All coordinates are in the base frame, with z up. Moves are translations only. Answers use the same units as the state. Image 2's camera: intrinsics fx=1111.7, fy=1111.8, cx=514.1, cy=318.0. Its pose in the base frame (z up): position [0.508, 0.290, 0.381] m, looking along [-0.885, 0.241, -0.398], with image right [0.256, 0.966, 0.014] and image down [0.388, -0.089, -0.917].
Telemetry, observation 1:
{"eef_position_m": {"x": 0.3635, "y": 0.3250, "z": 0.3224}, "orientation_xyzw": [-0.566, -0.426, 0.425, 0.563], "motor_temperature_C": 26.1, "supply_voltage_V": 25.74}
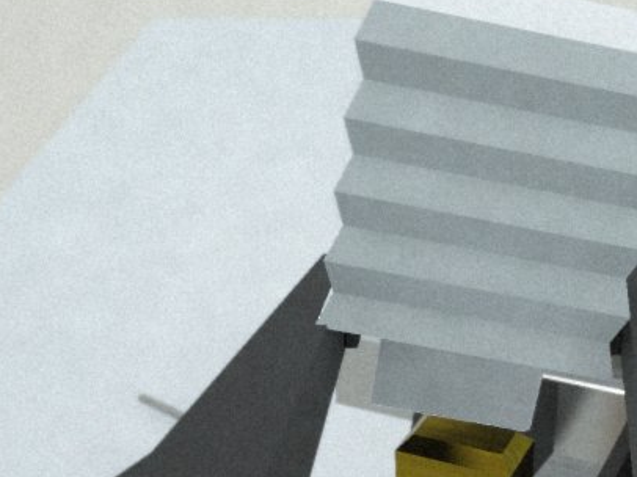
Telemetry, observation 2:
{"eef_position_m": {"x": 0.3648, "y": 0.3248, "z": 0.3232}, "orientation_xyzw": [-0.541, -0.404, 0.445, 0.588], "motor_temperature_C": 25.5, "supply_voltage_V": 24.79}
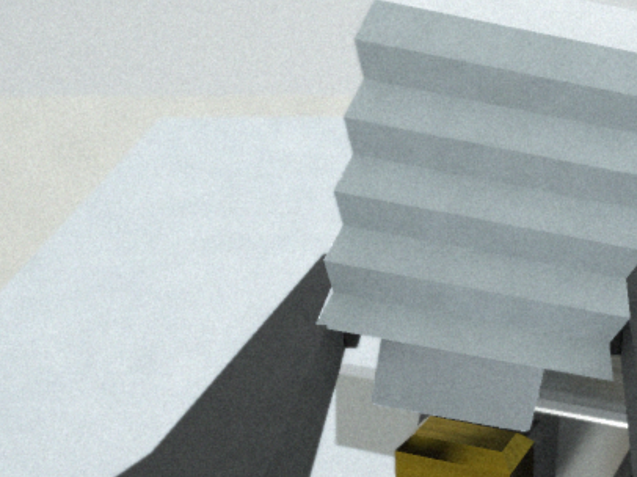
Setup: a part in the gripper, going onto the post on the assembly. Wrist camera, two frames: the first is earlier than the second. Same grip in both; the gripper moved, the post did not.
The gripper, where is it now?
{"x": 0.3648, "y": 0.3248, "z": 0.3232}
